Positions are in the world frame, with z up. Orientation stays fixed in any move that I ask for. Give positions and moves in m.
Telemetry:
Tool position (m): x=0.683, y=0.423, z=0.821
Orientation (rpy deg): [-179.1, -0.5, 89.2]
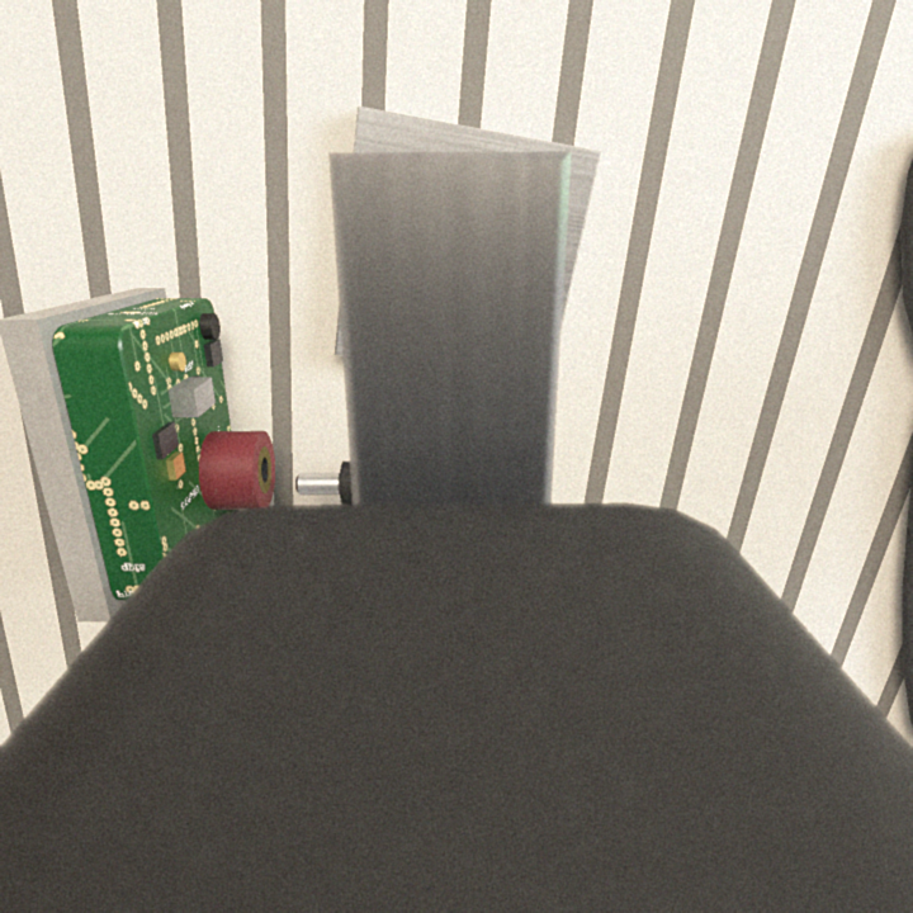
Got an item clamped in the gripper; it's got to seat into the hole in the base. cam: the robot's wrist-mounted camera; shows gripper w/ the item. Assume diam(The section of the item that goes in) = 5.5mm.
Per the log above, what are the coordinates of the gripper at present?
x=0.683, y=0.423, z=0.821
